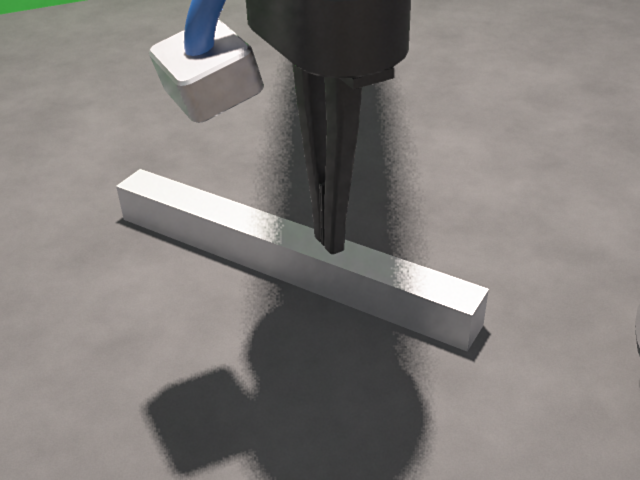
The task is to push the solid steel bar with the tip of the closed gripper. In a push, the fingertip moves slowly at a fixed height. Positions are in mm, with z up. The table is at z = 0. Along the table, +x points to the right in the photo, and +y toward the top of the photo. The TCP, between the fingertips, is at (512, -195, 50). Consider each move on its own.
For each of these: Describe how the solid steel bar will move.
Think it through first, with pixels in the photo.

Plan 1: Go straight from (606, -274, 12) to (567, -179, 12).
Center of mass: (286, 250)
Path: (503, 382) to (415, 271)
Looking along the push, its line passes 70 mm right of the center of mass.
Pushing on the right turns it counterclockwise.
Answer: It slides, and turns counterclockwise by about 15° (seen from above).

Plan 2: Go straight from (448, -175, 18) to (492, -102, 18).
Center of mass: (286, 250)
Path: (230, 264) to (300, 198)
Looking along the push, its line passes 21 mm left of the center of mass.
Pushing on the left turns it clockwise.
Answer: It slides, and turns clockwise by about 30° (seen from above).

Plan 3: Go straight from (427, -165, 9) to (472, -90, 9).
Center of mass: (286, 250)
Path: (202, 265) to (274, 199)
Looking along the push, its line passes 44 mm left of the center of mass.
Pushing on the left turns it clockwise.
Answer: It slides, and turns clockwise by about 30° (seen from above).

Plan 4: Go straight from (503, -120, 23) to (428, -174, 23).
Center of mass: (286, 250)
Path: (315, 206) to (198, 257)
Looking along the push, its line passes 19 mm right of the center of mass.
Pushing on the right turns it counterclockwise.
Answer: It slides, and turns counterclockwise by about 20° (seen from above).

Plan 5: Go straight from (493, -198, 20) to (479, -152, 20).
Center of mass: (286, 250)
Path: (299, 283) to (280, 238)
Looking along the push, its line passes 2 mm left of the center of mass.
That leaves almost no lever to turn it.
Answer: It slides along with almost no turn.

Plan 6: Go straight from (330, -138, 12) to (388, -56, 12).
Center of mass: (286, 250)
Path: (66, 240) to (168, 173)
Looking along the push, its line passes 136 mm left of the center of mass.
Pushing on the left turns it clockwise.
Answer: It slides, and turns clockwise by about 15° (seen from above).

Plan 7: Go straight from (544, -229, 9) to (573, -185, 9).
Center of mass: (286, 250)
Path: (384, 330) to (424, 281)
Looking along the push, its line passes 90 mm right of the center of mass.
Pushing on the right turns it counterclockwise.
Answer: It slides, and turns counterclockwise by about 15° (seen from above).
